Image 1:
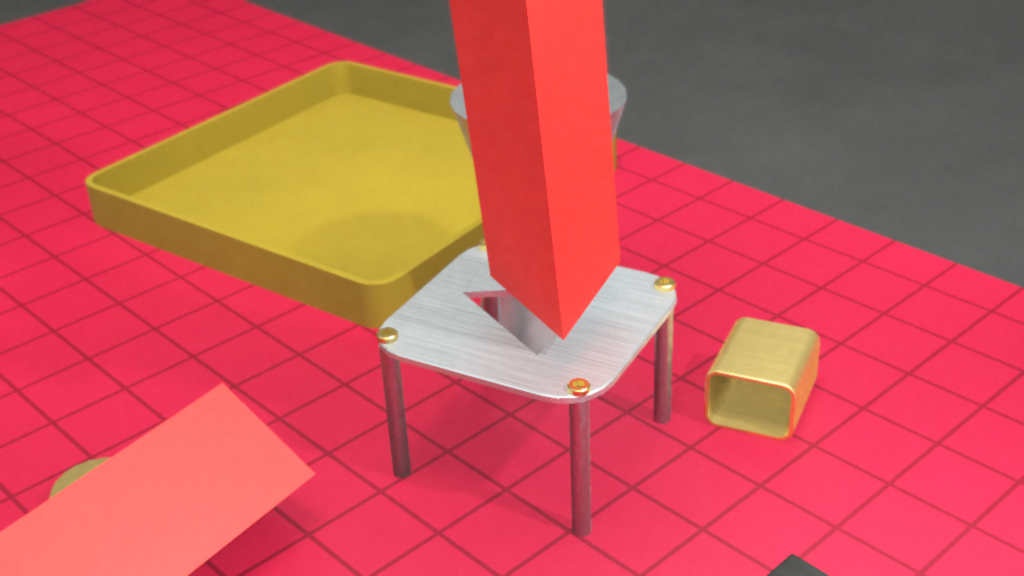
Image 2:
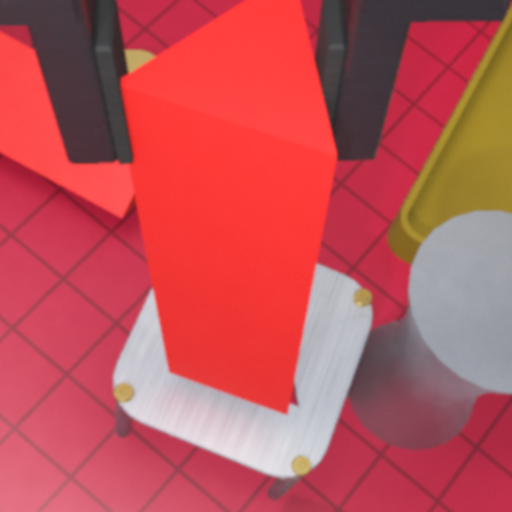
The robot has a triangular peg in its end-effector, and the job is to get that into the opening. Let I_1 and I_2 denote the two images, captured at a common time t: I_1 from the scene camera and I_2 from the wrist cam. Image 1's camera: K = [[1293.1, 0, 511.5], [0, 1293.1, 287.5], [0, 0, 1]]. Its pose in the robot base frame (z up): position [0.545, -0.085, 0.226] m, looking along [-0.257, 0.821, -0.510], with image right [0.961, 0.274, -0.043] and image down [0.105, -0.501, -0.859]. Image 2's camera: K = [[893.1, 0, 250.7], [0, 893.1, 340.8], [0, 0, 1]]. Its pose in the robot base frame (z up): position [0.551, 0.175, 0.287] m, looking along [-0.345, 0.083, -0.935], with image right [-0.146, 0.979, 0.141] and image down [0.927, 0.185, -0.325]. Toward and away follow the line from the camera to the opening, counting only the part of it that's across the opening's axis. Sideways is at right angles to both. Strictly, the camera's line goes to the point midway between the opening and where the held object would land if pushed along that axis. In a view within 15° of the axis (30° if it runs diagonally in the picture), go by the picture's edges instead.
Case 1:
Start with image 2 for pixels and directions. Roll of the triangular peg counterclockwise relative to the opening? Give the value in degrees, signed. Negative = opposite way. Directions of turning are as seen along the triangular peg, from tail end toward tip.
0
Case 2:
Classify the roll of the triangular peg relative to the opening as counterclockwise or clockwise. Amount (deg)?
0°
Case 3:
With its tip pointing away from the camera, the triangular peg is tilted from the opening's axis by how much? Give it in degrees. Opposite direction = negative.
0
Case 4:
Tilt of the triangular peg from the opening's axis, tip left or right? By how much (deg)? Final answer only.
Right, 8°
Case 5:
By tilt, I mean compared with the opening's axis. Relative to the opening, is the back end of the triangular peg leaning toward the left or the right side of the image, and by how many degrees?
Toward the left side, 8 degrees
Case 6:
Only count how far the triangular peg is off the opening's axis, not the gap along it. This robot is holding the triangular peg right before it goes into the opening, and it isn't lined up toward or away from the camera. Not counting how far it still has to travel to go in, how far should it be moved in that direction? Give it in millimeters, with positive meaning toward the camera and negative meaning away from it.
-8 mm
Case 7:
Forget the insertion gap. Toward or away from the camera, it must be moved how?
Away from the camera
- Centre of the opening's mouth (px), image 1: [533, 309]
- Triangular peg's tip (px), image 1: [557, 291]
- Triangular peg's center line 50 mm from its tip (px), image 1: [539, 124]
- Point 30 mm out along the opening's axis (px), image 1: [529, 209]
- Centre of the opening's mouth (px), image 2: [251, 348]
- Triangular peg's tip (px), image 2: [240, 361]
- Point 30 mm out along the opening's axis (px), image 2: [267, 311]
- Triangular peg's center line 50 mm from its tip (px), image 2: [242, 283]
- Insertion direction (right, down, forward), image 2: [-0.14, 0.33, 0.94]
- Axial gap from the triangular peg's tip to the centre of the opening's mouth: 8 mm
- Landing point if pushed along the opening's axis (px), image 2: [236, 370]
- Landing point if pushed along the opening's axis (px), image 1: [558, 318]
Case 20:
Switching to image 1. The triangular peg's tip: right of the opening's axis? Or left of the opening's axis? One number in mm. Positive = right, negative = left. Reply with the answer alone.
6
